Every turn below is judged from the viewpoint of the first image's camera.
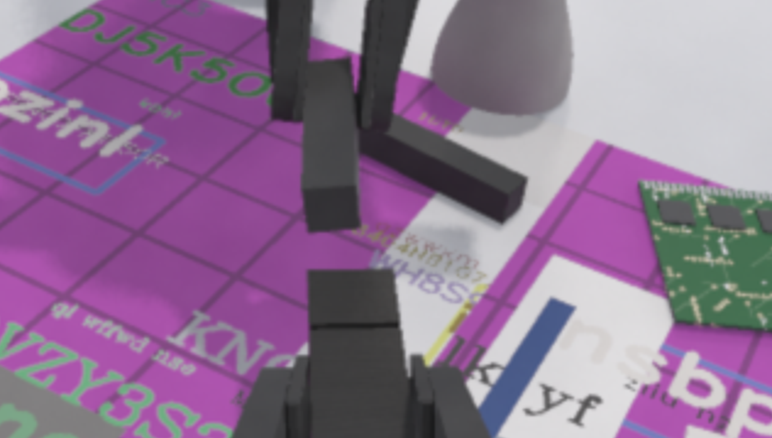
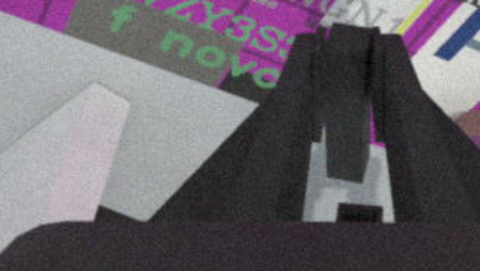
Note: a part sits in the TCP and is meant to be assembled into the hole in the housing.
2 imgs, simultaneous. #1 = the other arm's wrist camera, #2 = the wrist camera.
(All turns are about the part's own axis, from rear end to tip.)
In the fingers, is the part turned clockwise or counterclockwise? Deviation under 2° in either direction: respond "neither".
Counterclockwise
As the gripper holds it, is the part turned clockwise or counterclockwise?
Counterclockwise
